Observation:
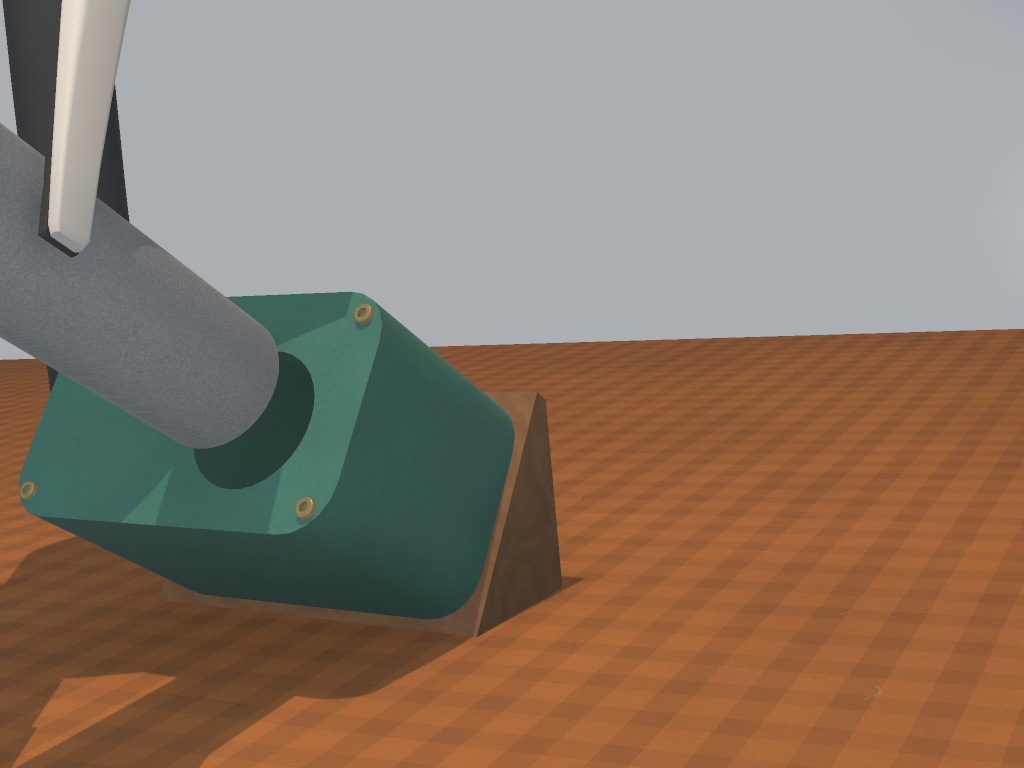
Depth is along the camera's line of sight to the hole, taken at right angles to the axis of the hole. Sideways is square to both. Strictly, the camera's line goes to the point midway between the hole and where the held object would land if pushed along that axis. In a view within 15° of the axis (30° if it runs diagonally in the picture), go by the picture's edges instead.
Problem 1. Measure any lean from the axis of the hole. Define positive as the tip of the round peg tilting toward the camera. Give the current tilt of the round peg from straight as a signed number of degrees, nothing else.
-7

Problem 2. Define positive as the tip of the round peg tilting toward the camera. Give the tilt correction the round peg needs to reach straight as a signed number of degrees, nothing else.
7

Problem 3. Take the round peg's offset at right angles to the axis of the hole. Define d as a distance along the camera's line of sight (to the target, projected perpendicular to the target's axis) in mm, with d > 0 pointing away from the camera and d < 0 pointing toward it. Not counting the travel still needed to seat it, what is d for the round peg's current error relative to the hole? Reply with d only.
4.1

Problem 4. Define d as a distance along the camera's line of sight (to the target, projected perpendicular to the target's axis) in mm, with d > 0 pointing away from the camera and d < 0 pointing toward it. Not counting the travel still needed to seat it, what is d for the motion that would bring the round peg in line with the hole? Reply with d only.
-4.1

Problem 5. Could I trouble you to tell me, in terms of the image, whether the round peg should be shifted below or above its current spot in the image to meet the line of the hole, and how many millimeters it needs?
Below, 2.4 mm
